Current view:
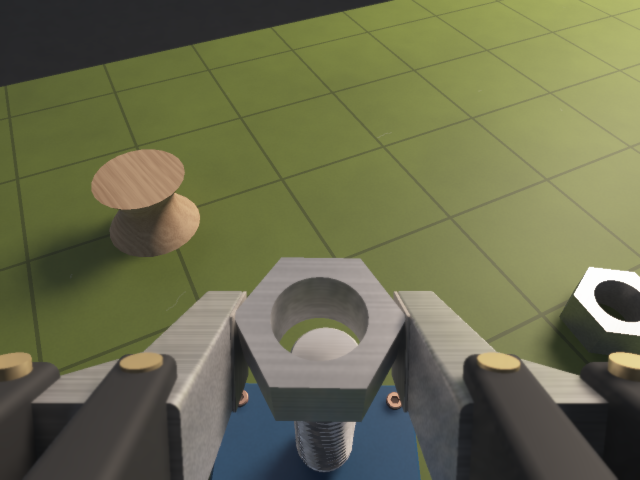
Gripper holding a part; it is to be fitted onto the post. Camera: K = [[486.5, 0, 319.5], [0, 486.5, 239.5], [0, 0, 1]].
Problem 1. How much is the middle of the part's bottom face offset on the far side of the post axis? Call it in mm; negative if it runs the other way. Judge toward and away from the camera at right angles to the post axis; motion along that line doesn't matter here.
-3
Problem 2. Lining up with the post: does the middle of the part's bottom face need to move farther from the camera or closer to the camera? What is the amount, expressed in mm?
farther, 3 mm
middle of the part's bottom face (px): (319, 355)
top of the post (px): (325, 358)
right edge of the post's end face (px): (360, 358)
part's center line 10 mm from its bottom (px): (319, 327)
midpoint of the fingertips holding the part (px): (320, 333)
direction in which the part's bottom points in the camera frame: [0.00, 0.66, 0.75]
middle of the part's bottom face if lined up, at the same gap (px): (326, 339)
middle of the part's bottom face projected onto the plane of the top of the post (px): (319, 374)
